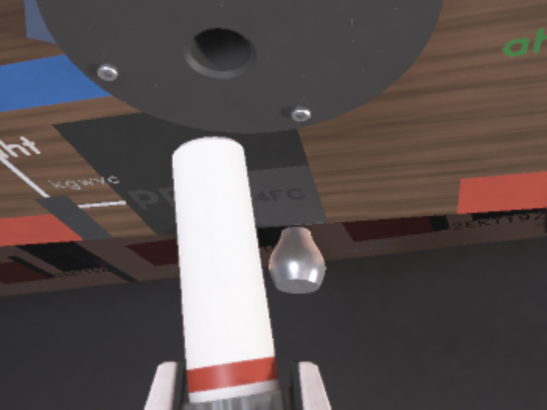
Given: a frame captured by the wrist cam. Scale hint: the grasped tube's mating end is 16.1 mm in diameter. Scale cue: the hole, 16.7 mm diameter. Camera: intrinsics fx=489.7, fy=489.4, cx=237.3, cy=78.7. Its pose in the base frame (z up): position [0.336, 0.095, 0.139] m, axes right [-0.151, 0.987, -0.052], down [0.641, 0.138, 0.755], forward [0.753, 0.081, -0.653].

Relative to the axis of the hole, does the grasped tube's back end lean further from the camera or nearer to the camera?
further
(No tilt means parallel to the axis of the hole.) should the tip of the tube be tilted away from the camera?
yes
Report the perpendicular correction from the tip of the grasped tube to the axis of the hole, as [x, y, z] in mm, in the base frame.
[1.2, 0.6, 0.0]
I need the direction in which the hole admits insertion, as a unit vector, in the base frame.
[0.00, 0.00, -1.00]
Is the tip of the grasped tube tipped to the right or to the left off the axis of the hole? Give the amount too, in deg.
left, 12°
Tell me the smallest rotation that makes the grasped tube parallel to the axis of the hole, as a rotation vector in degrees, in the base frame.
[12, -8, 0]
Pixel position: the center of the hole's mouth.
(220, 54)
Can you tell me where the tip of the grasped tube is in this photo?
(207, 150)
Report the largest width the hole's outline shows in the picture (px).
62 px
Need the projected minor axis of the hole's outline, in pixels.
42 px
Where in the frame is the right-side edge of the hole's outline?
(250, 57)
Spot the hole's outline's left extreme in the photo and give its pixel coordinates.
(189, 51)
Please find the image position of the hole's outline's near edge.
(222, 32)
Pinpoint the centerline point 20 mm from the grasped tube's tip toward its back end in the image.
(217, 240)
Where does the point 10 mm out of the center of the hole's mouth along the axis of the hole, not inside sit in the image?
(217, 82)
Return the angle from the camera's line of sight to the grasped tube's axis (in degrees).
67°
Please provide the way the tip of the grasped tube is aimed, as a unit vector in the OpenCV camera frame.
[-0.13, -0.85, 0.51]
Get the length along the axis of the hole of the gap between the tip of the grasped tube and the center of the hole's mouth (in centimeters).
3.13 cm
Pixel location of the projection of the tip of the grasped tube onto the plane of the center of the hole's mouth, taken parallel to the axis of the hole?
(218, 51)
